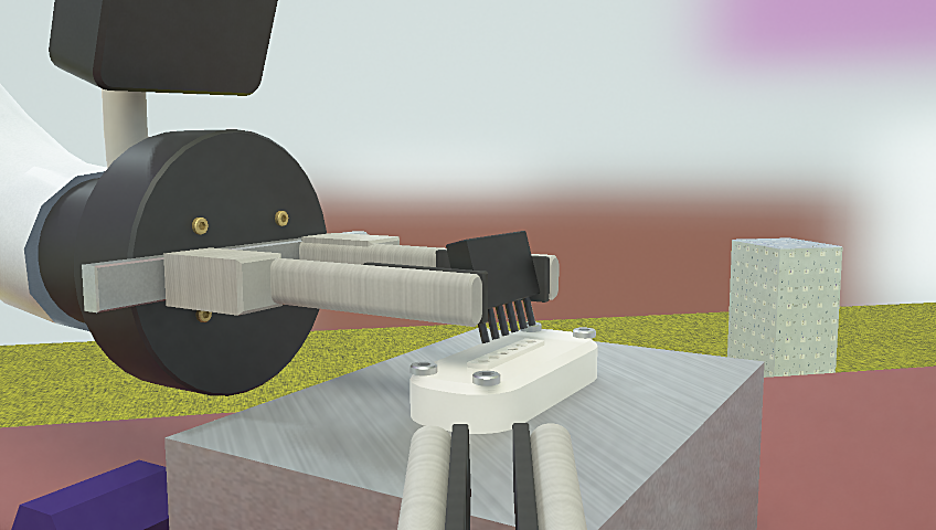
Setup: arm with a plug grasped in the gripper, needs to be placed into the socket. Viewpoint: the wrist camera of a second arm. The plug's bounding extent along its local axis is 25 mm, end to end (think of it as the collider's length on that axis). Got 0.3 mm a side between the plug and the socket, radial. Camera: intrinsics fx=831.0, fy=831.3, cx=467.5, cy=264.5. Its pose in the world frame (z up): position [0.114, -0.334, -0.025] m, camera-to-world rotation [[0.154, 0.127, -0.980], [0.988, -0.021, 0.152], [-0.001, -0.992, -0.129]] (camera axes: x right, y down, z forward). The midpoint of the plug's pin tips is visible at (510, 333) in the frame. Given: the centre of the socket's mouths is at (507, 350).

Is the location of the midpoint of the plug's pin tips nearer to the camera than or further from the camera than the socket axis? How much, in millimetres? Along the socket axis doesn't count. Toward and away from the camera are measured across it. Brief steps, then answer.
Lower end at (510, 333), socket at (507, 350)
Gap along the axis ≈ 4.3 mm
Pushed straight in, it lands at (510, 349)
Its miss has a component of 1.0 px further from the camera
Scale that way ≈ 0.9 px/mm
Offset = 1.0 / 0.9 = 1.1 mm
Final answer: further, 1.1 mm
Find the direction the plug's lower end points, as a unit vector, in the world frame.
[0.18, 0.20, -0.96]
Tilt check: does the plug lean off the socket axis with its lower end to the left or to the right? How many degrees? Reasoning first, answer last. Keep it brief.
Lower end at (510, 333)
20 mm back along its center line: (492, 257)
If it were straight, that would be at (510, 256)
The difference has a component of 18.3 px to the left
At about 3.92 px/mm, that's 18.3 / 3.92 = 4.7 mm
Its tail end leans asin(4.7 / 20) = 14° that way, so its lower end points to the right
Final answer: right, 14°
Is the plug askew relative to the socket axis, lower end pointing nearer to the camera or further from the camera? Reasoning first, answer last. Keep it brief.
If it were straight, the plug would be seen about 78° from end-on
It's seen about 86° from end-on
Its tail end leans 86 - 78 = 8° further from the camera, so its lower end points nearer to the camera
Final answer: nearer
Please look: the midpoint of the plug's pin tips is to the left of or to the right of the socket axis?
right
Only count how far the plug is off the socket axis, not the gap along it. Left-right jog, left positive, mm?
0.6 mm
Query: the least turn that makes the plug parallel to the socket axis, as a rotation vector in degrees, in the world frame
[-12, 10, 0]
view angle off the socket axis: 77°
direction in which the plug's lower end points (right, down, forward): [0.23, 0.97, -0.02]
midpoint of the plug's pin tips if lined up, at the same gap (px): (508, 334)
